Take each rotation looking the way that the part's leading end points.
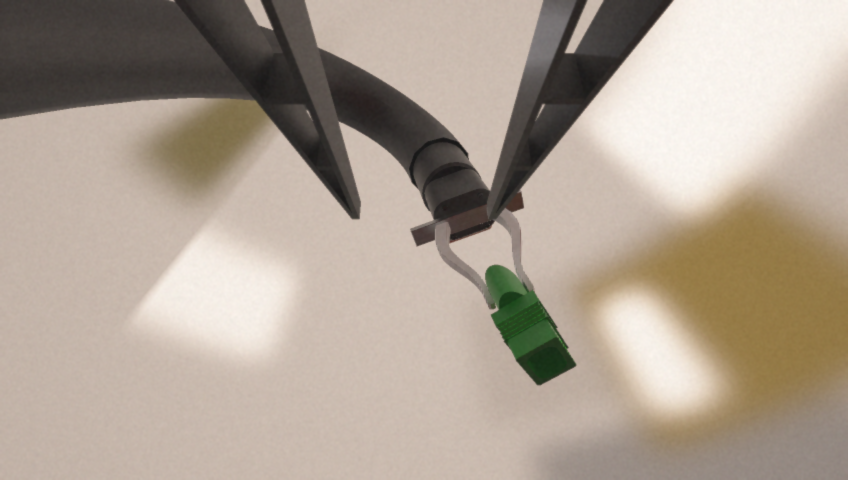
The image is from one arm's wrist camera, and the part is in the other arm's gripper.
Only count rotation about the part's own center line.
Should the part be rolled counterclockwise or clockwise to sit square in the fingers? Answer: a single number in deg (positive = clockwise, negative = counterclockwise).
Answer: -16
